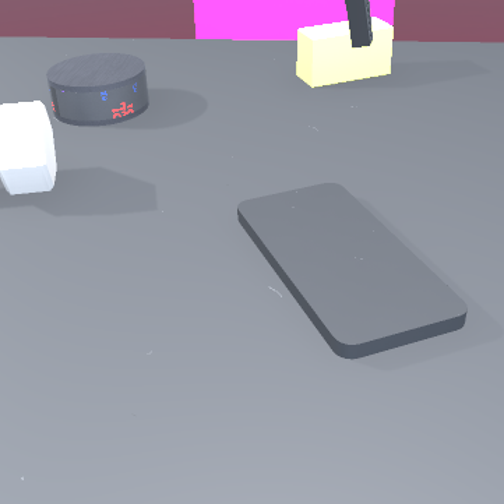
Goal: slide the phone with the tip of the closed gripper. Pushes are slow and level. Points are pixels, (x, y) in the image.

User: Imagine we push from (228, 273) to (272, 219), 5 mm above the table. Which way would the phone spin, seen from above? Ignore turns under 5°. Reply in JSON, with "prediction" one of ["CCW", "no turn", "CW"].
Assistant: {"prediction": "CW"}
